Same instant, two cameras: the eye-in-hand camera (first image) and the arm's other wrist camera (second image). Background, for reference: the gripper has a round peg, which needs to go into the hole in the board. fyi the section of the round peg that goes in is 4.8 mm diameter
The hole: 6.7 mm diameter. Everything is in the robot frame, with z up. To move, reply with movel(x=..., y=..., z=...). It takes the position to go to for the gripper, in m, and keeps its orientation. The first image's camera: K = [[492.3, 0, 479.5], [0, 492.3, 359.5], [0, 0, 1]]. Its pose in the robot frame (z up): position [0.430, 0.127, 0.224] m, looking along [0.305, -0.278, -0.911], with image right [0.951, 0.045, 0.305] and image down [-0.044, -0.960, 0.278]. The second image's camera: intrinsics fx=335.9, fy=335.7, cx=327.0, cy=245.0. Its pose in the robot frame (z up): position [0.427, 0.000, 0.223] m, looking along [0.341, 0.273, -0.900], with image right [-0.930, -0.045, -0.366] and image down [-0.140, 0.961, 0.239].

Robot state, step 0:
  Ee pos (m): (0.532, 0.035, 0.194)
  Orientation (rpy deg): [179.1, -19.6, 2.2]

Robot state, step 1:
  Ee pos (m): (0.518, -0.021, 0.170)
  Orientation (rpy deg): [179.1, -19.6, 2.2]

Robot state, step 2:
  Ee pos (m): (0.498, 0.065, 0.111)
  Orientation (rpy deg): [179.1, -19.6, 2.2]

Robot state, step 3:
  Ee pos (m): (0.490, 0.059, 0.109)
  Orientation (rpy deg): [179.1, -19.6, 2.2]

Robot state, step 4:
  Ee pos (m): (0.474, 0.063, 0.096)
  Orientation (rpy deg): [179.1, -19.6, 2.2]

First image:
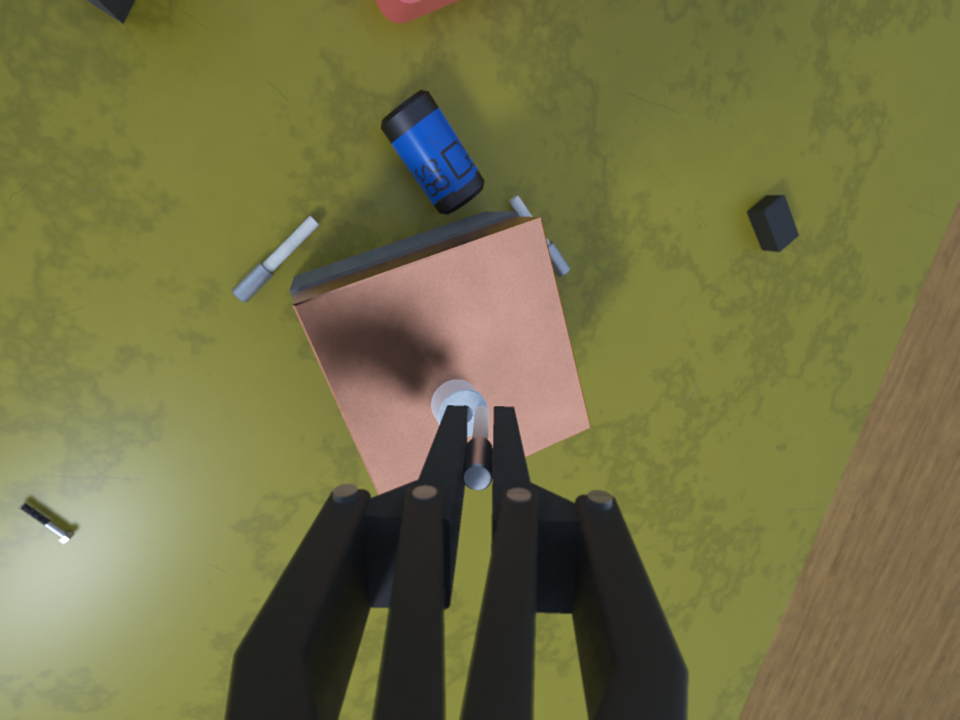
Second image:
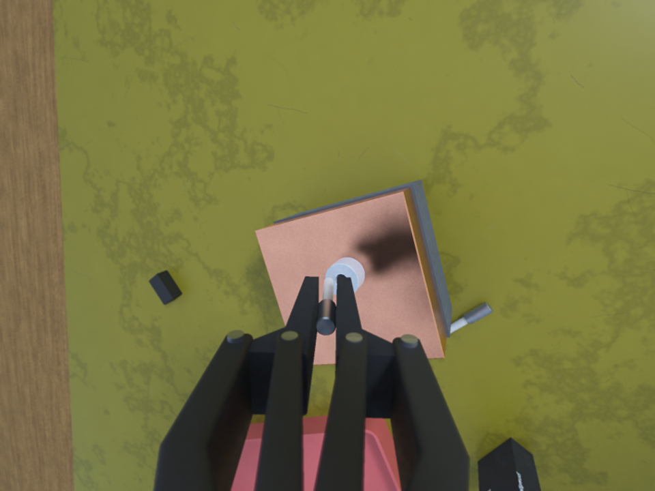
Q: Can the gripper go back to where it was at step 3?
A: movel(x=0.490, y=0.059, z=0.109)

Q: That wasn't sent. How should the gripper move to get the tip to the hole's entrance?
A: movel(x=0.468, y=0.062, z=0.094)

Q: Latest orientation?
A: [179.1, -19.6, 2.2]
